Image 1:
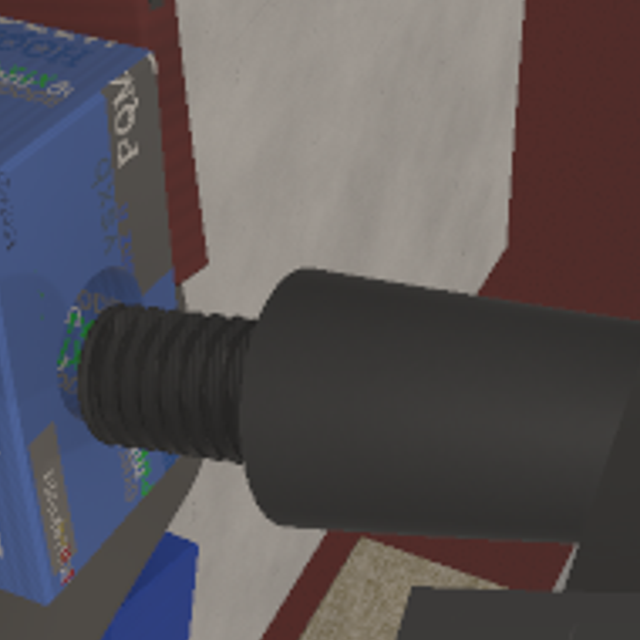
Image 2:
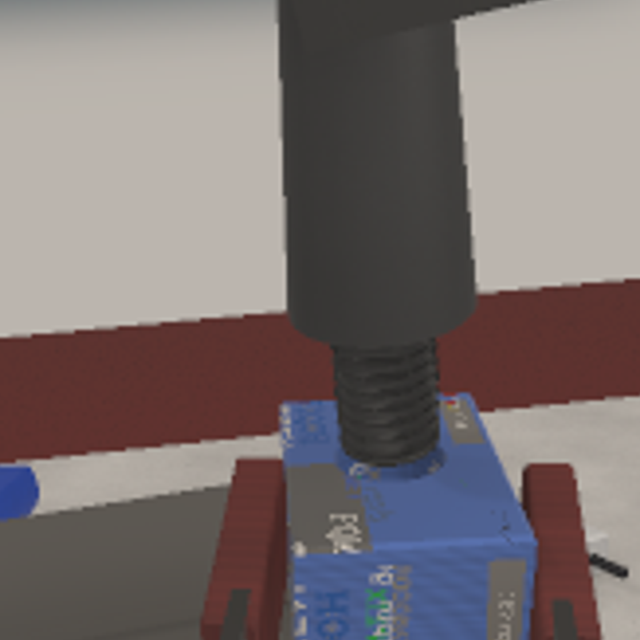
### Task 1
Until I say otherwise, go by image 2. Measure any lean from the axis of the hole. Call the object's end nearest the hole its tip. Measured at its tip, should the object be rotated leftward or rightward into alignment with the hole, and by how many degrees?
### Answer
Leftward, 3°
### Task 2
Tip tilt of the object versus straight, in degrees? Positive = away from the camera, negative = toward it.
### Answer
+7°
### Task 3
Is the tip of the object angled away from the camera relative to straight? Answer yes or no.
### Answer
yes
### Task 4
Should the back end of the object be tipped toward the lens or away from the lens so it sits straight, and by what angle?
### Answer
Away from the lens, 7°
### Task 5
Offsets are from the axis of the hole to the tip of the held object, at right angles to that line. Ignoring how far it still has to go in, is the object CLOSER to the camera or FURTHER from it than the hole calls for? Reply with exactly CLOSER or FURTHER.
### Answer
FURTHER
